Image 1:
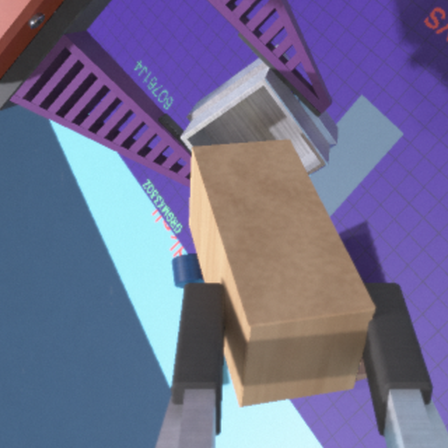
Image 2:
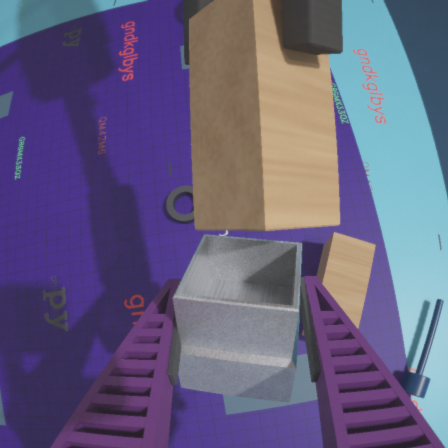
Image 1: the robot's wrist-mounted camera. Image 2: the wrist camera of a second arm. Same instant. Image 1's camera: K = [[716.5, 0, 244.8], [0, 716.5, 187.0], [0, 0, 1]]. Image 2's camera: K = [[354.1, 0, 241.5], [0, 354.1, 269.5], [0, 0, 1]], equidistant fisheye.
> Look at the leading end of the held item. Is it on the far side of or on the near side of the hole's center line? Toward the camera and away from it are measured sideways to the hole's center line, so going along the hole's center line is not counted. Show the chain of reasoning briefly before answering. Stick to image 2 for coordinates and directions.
Image 2: leading end at (267, 227), hole at (244, 266)
Image 1: leading end at (238, 182), hole at (253, 151)
Let g be the gap along the axis, d the offset away from image 2's camera, and s the offset to the right in image 2
s ≈ 5.3 mm
In image 2 it looks 9.4 mm out along the axis: 0.82 g + 0.58 d - 0.02 s = 9.4
In image 1 it looks -0.9 mm across the axis (right is positive): 0.89 d - 0.46 s = -0.9
Solving: g = 10.4 mm, d = 1.7 mm
Answer: Far side

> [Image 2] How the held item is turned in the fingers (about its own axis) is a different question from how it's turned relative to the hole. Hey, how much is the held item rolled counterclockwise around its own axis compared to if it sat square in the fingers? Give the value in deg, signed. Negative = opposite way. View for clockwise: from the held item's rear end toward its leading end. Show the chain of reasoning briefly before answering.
Across its leading end, its midline runs from (225, 230) to (301, 225)
Square in the fingers, that would run from (228, 230) to (298, 225)
So it's rolled about 4° clockwise
Answer: -4

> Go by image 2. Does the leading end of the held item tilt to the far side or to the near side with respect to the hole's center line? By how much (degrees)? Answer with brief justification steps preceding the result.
If it were straight, the held item would be seen about 61° from end-on
It's seen about 88° from end-on
Its rear end leans 88 - 61 = 27° to the far side, so its leading end points to the near side
Answer: Near side, 27°

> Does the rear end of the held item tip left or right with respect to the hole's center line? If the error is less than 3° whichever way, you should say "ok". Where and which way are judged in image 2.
Left

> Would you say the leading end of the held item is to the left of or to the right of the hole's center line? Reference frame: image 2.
Right
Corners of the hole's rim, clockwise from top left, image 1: (186, 139), (263, 85), (321, 163), (244, 212)
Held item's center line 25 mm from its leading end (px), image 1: (262, 247)
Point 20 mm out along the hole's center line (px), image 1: (243, 178)
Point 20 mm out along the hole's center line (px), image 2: (245, 193)
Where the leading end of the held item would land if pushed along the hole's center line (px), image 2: (265, 263)
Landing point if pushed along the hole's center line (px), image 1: (243, 167)
